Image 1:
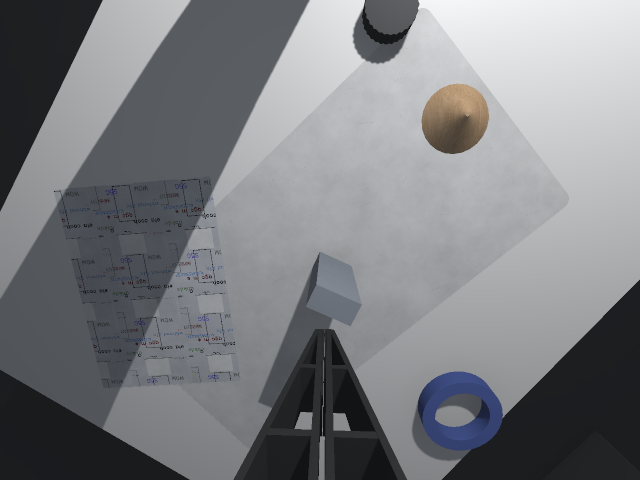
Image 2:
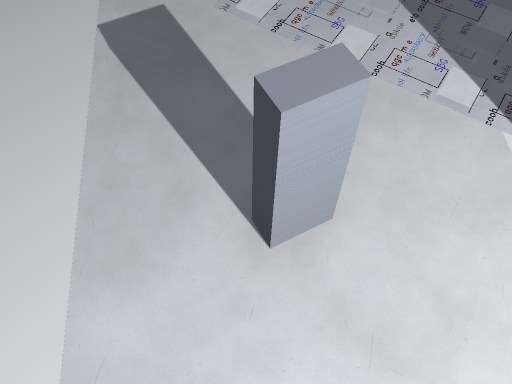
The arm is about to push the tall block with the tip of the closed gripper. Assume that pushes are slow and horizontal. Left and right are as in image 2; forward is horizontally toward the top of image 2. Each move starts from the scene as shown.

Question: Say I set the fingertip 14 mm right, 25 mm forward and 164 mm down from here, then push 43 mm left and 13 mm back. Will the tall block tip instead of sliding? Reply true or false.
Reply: true

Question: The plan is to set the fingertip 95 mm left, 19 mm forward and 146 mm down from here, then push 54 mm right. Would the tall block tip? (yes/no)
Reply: yes
